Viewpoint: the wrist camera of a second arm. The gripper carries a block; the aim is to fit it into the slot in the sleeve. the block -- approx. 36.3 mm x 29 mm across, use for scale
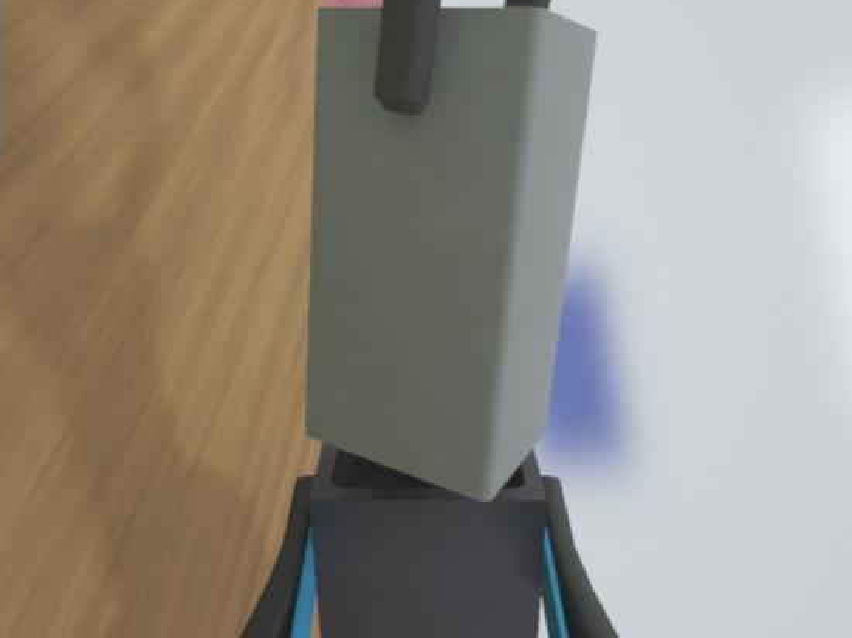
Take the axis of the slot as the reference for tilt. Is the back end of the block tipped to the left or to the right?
right
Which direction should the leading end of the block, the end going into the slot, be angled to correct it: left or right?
right
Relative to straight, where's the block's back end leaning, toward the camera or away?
It's leaning away from the camera.
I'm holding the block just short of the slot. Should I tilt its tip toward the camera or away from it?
Away from the camera.
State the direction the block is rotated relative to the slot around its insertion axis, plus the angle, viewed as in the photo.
clockwise, 29°
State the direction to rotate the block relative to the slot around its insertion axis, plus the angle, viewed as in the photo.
counterclockwise, 29°
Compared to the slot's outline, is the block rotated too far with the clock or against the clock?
with
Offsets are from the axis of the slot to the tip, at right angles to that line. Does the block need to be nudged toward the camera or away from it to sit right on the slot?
Away from it
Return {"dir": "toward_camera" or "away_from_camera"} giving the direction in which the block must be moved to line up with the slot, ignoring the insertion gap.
{"dir": "away_from_camera"}
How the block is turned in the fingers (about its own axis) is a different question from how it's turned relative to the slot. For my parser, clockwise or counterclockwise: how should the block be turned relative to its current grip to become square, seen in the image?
clockwise
